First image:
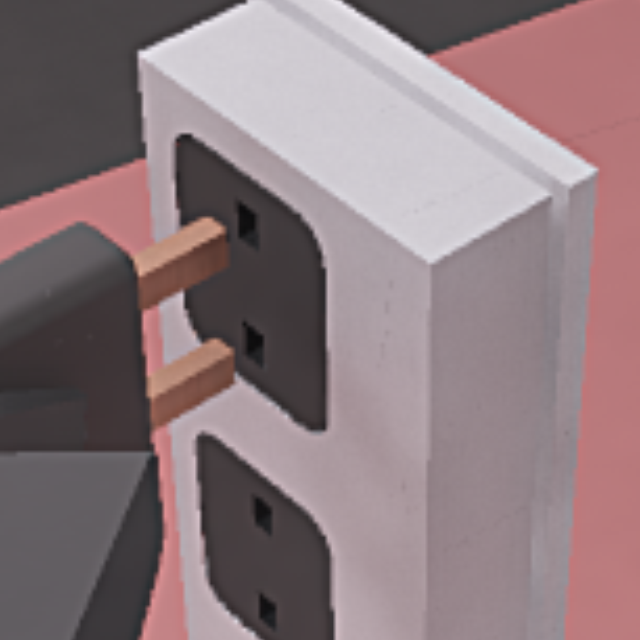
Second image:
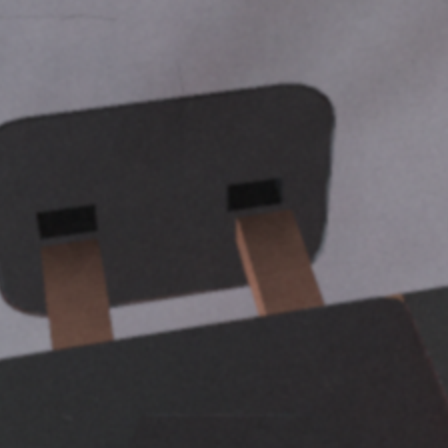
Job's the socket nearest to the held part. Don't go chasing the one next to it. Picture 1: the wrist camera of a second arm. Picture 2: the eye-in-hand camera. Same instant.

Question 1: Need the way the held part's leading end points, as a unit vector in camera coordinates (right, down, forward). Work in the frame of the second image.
[-0.21, -0.66, 0.72]
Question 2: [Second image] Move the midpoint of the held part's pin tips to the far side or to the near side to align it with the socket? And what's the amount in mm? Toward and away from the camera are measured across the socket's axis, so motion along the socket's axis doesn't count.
near side, 0.1 mm
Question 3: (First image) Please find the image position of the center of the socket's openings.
(251, 287)
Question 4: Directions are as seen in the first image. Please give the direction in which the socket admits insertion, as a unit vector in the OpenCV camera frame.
[0.70, -0.46, 0.55]
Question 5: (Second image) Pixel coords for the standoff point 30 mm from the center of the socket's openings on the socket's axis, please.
(211, 424)
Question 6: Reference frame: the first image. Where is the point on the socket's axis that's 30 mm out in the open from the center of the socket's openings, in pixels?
(75, 383)
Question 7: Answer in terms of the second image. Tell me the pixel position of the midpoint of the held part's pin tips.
(168, 237)
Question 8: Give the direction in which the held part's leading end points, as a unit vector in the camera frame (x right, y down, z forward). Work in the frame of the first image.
[0.70, -0.46, 0.55]
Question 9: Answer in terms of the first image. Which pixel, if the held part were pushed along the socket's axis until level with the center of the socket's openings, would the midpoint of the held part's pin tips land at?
(250, 286)
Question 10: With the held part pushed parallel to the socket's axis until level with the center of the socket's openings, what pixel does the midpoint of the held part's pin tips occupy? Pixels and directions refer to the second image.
(161, 208)
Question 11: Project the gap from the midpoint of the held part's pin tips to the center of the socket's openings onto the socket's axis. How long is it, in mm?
4.7 mm
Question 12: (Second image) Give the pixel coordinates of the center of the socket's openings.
(162, 208)
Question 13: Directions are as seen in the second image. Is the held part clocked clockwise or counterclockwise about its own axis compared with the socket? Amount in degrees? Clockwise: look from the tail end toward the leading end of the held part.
0°
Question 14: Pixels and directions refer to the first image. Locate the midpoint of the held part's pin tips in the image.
(224, 300)
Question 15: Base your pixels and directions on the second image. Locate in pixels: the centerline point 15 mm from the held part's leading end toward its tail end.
(191, 340)
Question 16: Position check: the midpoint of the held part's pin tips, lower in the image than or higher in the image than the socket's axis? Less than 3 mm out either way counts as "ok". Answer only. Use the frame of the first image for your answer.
ok
